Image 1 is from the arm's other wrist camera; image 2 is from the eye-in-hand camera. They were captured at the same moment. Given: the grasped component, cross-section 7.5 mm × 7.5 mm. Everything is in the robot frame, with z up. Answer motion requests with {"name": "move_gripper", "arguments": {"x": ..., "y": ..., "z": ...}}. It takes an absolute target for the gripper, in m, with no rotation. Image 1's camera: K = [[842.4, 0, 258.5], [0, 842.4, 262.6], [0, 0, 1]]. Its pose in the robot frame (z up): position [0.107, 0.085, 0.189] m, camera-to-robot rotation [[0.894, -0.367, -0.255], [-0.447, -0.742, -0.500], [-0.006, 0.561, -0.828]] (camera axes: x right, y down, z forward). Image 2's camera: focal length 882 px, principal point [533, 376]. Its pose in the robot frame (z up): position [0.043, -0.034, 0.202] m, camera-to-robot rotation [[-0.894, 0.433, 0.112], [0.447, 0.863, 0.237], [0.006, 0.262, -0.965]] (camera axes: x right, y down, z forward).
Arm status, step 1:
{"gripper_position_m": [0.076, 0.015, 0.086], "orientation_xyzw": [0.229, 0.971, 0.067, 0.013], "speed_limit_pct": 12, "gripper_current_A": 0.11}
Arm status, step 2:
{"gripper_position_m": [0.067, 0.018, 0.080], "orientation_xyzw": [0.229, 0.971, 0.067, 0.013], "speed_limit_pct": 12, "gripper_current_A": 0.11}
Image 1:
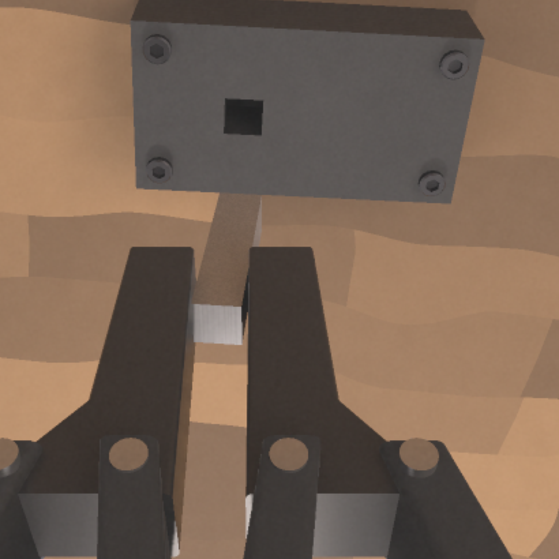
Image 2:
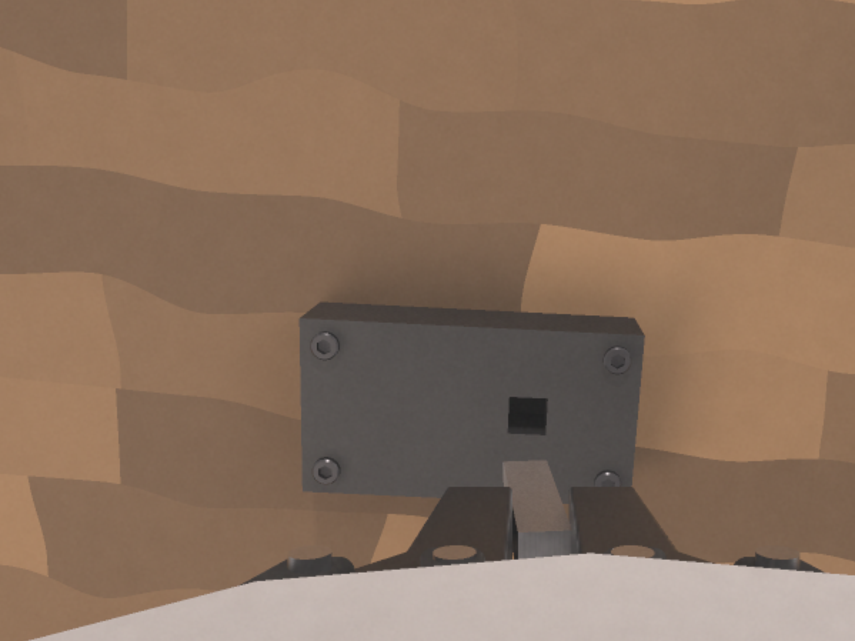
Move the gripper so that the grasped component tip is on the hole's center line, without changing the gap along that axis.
{"name": "move_gripper", "arguments": {"x": 0.067, "y": 0.019, "z": 0.080}}
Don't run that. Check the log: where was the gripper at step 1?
[0.076, 0.015, 0.086]
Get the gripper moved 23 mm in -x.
{"name": "move_gripper", "arguments": {"x": 0.044, "y": 0.018, "z": 0.080}}
